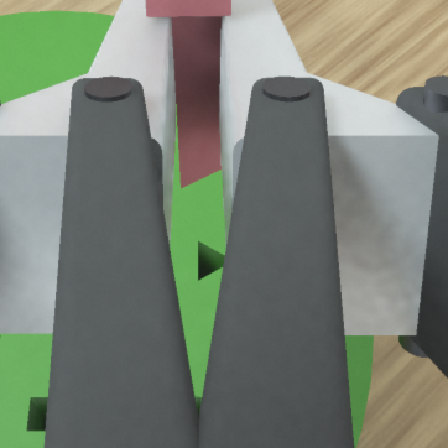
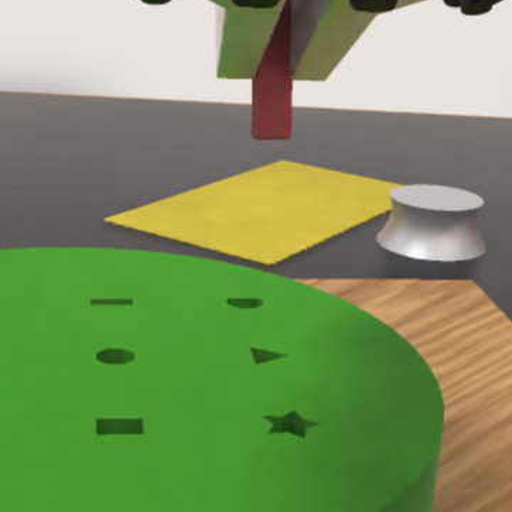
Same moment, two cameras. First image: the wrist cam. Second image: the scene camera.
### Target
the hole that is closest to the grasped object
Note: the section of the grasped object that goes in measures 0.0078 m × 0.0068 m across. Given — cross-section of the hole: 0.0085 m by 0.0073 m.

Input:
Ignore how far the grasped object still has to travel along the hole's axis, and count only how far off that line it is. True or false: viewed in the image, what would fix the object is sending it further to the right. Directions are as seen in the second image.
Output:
True
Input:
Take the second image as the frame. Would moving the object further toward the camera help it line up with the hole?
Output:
No
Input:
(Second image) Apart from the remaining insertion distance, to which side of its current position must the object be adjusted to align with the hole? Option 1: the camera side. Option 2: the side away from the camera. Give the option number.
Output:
2
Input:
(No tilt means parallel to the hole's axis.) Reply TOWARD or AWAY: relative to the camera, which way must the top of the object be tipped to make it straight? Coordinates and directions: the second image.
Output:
TOWARD
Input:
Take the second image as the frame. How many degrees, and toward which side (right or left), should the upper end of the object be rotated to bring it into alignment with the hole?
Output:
2.7° to the right
